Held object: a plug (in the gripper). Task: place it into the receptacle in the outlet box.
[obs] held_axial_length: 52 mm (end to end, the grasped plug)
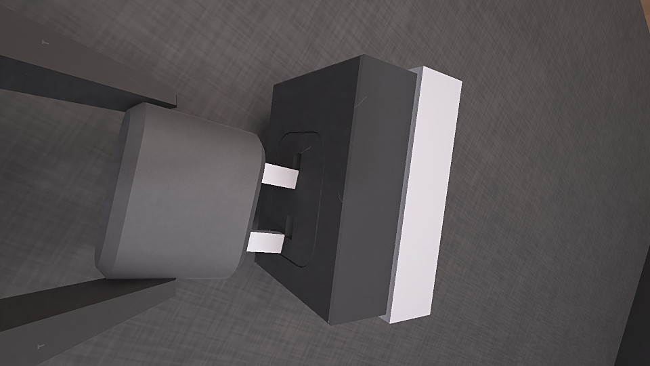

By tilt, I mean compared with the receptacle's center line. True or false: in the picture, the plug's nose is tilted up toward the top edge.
False
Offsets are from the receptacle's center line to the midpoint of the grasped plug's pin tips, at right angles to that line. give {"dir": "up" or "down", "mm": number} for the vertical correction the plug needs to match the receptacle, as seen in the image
{"dir": "up", "mm": 5}
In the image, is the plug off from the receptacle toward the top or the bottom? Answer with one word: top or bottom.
bottom
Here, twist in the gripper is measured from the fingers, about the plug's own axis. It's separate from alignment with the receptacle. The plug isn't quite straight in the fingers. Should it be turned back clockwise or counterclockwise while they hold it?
It should be turned back counterclockwise, 9 degrees.
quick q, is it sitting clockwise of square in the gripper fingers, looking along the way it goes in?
yes
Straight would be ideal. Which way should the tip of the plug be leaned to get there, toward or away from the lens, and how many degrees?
Toward the lens, 5°
